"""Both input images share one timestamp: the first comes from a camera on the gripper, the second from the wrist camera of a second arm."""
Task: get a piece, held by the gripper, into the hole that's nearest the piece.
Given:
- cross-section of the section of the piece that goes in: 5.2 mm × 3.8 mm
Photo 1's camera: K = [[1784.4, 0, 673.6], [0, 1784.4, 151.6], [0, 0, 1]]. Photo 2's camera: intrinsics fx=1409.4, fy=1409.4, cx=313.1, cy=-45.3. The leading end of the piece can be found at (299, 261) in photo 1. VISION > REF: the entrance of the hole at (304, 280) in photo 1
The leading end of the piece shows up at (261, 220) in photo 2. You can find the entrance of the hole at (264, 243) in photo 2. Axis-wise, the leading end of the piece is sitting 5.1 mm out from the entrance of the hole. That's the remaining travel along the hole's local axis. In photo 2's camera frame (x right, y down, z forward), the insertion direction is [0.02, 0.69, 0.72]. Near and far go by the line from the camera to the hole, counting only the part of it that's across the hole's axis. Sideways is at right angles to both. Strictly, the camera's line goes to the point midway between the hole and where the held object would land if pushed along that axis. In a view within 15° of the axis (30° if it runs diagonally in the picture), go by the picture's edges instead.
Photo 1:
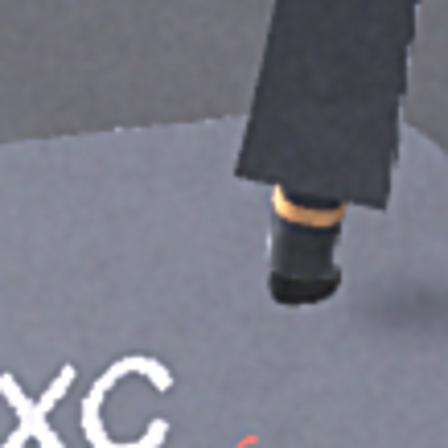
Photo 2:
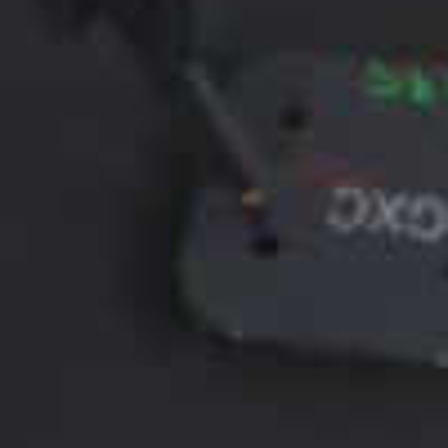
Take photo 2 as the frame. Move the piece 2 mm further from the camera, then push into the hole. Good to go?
No. That move goes the wrong way. Tilt the piece's top 17° to the right and 4° nearer to the camera, pivoting on its tip. Turn it 12° anticlockwise, as seen from its top. Shift the piece 2 mm nearer to the camera. Then slide it straight in.
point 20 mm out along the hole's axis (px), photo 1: (247, 131)
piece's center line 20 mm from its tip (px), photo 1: (329, 101)
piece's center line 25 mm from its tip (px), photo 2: (210, 131)
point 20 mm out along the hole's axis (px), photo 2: (259, 177)
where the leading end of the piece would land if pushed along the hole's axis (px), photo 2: (262, 236)
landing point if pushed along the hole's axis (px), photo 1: (312, 295)
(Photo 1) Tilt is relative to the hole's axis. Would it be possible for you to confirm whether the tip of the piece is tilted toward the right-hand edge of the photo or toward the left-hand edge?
It is tilted toward the left-hand edge.
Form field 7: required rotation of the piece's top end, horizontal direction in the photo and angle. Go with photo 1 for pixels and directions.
Left, 17°
